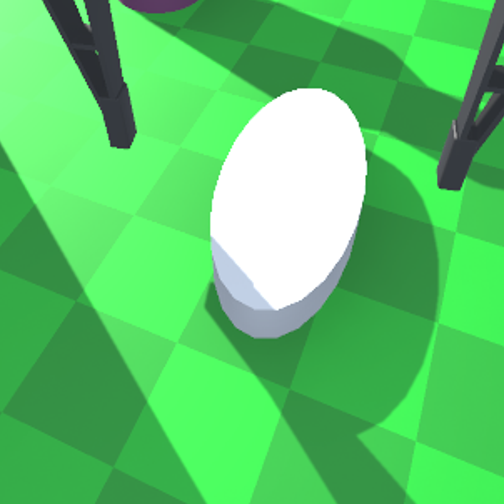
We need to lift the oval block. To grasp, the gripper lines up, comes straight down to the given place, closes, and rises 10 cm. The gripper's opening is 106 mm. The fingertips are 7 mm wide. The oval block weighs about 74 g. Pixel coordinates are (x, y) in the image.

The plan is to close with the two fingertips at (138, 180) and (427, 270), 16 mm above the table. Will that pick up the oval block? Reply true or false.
true
